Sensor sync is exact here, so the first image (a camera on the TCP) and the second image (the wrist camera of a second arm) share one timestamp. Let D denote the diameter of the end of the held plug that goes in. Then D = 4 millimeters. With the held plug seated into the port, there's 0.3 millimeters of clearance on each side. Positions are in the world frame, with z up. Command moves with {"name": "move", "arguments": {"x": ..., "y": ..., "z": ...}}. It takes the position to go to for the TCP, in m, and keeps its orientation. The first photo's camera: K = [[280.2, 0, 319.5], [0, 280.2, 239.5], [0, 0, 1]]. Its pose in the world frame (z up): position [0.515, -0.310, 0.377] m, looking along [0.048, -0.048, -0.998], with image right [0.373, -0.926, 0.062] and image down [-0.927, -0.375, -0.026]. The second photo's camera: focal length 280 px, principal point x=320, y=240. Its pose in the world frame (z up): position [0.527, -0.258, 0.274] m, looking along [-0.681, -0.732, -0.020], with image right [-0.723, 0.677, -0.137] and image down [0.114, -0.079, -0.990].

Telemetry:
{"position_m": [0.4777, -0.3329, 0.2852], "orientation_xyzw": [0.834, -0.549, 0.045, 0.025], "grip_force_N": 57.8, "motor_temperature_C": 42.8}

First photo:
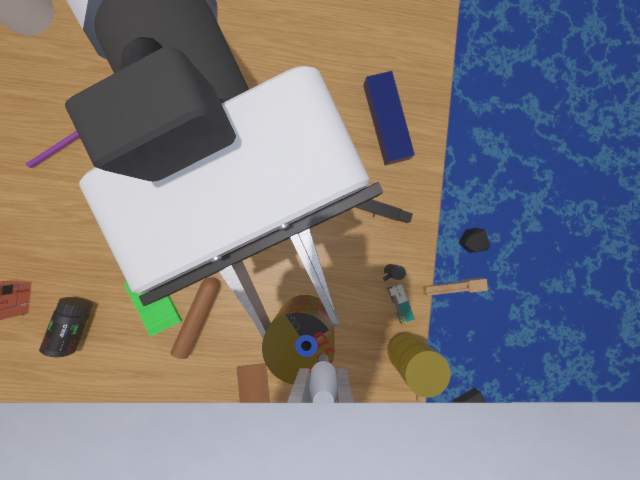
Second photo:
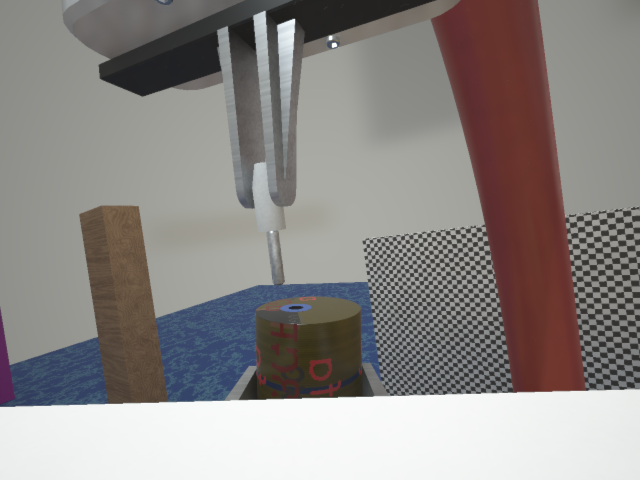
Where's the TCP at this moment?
[0.4777, -0.3329, 0.2852]
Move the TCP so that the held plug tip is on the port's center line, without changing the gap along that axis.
{"name": "move", "arguments": {"x": 0.4772, "y": -0.3248, "z": 0.2846}}
